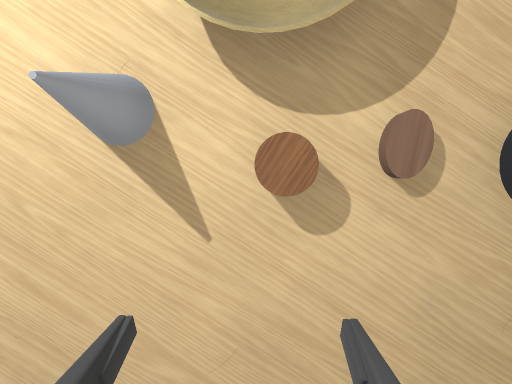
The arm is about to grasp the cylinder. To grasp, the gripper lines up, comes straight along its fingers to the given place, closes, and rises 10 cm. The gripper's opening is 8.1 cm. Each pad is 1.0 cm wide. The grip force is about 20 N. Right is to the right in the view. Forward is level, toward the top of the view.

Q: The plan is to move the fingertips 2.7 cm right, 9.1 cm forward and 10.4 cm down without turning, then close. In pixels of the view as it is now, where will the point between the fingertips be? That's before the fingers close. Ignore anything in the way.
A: (286, 127)

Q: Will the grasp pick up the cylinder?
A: No.

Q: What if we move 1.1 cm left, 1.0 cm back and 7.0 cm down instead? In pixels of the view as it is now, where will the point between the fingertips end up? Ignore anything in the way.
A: (229, 280)

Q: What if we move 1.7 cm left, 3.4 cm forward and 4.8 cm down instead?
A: (214, 217)

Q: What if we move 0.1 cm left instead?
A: (234, 325)
